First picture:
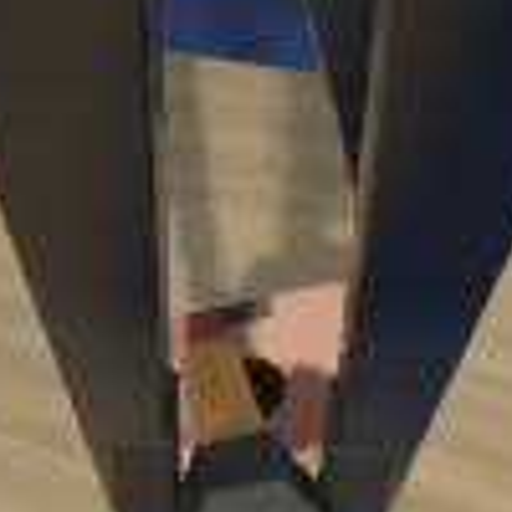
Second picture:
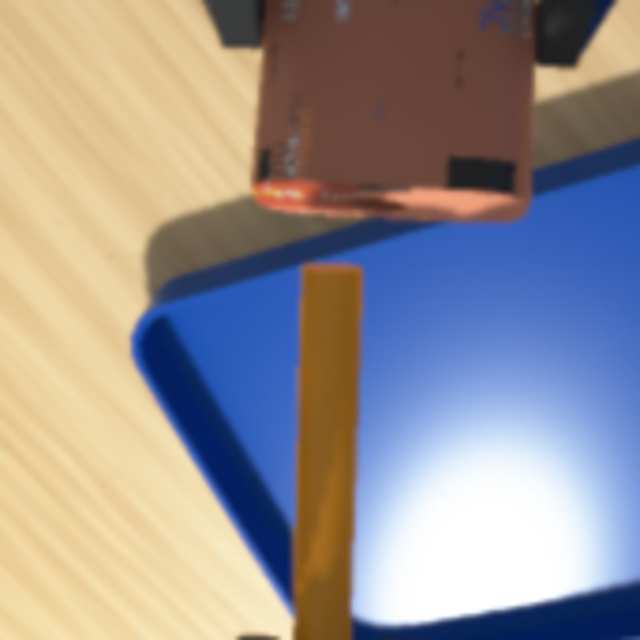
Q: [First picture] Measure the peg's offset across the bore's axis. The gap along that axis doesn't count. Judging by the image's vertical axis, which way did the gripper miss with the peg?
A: Up
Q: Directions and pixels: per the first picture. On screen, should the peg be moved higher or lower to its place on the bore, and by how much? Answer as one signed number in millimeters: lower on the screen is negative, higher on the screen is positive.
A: -2 mm
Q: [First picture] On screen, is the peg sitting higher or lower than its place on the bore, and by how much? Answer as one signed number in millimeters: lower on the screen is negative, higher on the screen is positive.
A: +2 mm
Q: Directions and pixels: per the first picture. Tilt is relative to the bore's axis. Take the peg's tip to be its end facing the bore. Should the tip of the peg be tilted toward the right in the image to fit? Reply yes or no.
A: yes
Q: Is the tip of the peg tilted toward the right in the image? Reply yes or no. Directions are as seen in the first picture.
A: no
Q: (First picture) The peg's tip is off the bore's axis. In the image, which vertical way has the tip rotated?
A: Up
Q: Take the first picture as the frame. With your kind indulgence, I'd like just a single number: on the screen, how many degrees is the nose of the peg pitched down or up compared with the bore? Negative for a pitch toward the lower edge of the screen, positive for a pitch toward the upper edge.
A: +15°
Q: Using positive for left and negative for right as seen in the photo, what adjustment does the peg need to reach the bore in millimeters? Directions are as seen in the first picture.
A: -6 mm
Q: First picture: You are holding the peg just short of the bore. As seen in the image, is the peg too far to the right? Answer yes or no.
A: No
